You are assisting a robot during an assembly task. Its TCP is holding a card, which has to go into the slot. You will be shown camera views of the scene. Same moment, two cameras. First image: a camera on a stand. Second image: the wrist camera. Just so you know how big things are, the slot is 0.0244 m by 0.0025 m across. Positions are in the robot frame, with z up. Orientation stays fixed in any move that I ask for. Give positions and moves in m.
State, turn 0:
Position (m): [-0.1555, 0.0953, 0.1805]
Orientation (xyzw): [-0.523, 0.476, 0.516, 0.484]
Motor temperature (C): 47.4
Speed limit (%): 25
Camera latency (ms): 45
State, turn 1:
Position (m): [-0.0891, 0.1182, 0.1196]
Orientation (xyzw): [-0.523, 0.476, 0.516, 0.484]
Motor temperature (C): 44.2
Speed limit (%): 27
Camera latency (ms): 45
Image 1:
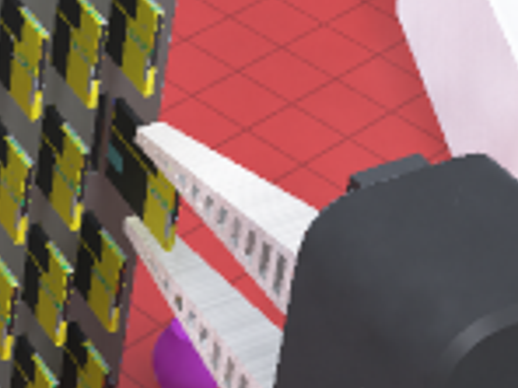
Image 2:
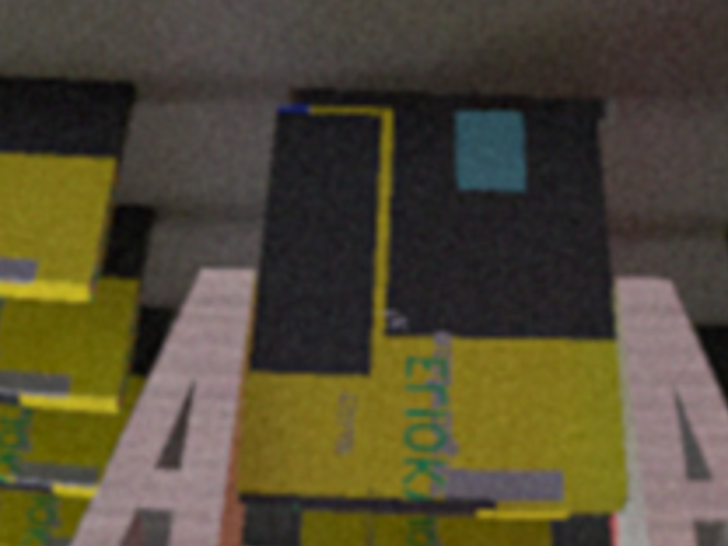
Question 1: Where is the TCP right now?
[-0.0891, 0.1182, 0.1196]
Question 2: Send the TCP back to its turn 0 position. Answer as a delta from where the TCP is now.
[-0.0664, -0.0229, 0.0609]
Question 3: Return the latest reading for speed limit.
27%
